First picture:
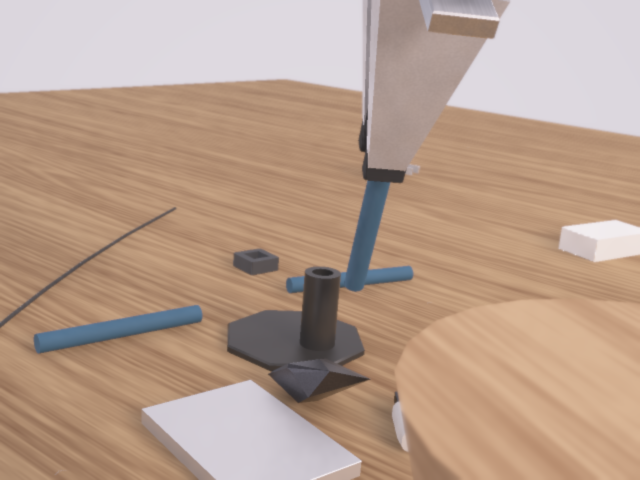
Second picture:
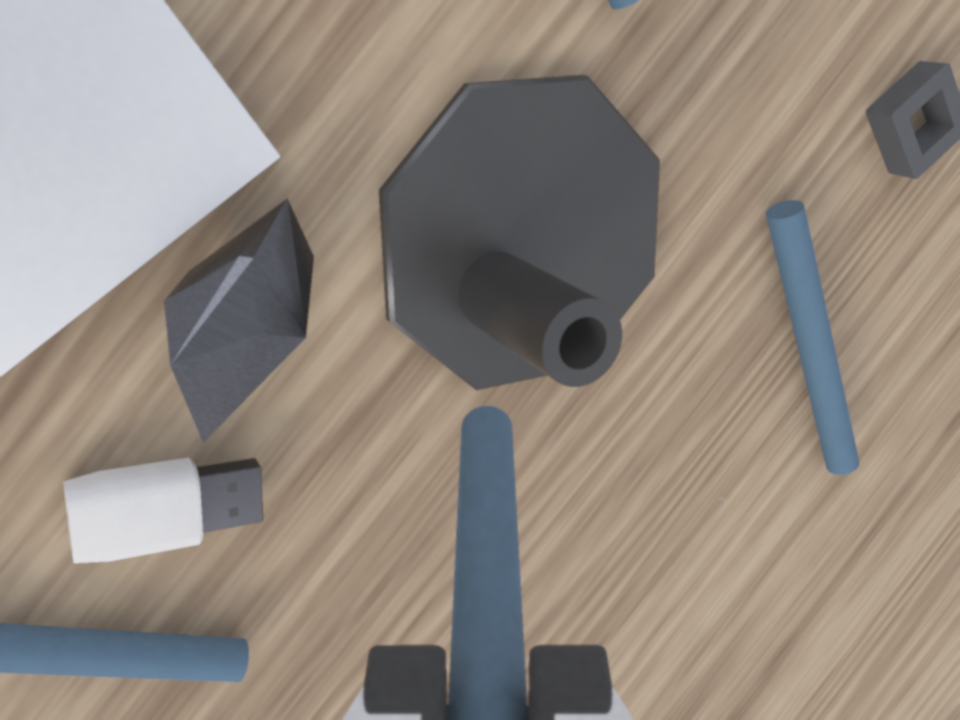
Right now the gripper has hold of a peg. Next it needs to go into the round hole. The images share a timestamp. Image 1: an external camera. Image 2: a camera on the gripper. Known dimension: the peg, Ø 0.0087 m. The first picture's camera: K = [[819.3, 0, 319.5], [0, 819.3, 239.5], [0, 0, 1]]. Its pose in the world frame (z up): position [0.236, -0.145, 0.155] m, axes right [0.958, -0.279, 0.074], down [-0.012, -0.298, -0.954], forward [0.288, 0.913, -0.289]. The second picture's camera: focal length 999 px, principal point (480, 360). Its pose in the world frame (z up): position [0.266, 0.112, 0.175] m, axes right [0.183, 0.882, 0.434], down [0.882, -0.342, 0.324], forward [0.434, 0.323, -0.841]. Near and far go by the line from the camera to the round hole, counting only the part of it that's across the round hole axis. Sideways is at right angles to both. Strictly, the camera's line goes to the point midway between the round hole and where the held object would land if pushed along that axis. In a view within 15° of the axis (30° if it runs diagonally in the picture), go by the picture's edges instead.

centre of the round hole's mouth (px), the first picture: (322, 272)
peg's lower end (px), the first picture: (354, 284)
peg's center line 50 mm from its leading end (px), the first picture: (375, 194)
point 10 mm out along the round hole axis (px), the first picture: (324, 251)
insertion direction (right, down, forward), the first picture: [-0.07, 0.95, 0.29]
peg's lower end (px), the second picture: (486, 428)
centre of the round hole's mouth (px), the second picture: (583, 343)
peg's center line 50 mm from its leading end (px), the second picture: (487, 615)
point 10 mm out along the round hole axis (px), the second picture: (614, 362)
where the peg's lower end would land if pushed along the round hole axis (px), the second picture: (481, 424)
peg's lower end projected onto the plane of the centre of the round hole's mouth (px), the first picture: (353, 288)

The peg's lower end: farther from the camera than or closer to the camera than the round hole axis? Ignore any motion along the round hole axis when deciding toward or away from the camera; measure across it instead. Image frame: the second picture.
closer

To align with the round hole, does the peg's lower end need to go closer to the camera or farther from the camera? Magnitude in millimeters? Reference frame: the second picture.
farther, 7 mm

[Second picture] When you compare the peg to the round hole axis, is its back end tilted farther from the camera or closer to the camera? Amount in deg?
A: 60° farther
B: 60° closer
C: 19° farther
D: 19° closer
D

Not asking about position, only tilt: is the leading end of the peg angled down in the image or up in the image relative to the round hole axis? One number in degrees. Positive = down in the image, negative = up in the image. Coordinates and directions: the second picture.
-18

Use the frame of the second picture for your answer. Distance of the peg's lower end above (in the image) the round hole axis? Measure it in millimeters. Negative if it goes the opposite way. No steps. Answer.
-22

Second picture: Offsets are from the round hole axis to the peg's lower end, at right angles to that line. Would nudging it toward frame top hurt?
No
